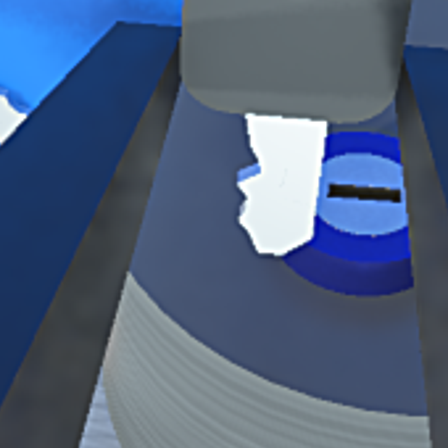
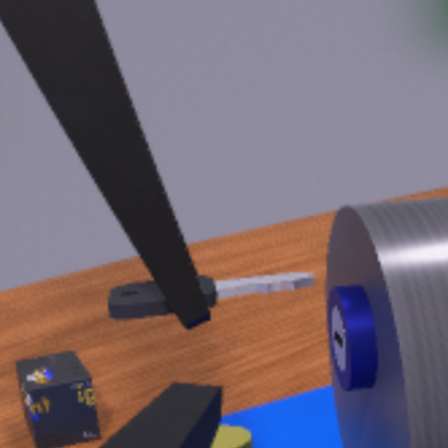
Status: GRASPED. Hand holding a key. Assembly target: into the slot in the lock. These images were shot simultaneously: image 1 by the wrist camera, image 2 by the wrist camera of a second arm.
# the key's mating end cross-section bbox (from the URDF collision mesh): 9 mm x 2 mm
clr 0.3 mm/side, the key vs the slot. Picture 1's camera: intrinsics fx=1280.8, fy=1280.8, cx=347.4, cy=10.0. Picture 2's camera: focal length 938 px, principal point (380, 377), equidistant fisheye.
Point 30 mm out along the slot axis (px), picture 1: (390, 6)
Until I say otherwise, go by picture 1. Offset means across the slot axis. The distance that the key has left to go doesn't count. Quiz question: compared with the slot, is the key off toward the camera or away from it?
Toward it
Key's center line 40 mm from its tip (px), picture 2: (125, 300)
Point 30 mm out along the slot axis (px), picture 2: (208, 355)
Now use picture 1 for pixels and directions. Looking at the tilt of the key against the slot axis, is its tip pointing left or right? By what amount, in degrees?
Left, 1°
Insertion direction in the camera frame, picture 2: [0.97, -0.13, 0.22]
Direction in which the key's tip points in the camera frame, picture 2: [0.97, -0.12, 0.20]
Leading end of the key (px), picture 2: (313, 279)
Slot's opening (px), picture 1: (364, 193)
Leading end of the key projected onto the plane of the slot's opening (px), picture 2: (344, 276)
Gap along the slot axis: 6.7 mm
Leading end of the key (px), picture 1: (270, 246)
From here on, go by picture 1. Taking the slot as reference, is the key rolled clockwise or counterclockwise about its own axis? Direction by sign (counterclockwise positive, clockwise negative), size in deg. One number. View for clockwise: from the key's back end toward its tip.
0
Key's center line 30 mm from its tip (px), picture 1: (292, 41)
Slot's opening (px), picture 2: (338, 339)
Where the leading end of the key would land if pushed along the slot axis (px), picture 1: (267, 286)
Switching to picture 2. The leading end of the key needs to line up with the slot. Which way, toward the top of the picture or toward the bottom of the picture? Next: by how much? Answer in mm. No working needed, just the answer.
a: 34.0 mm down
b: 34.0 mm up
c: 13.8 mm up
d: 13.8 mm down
d
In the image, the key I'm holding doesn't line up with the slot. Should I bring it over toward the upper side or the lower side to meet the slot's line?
lower
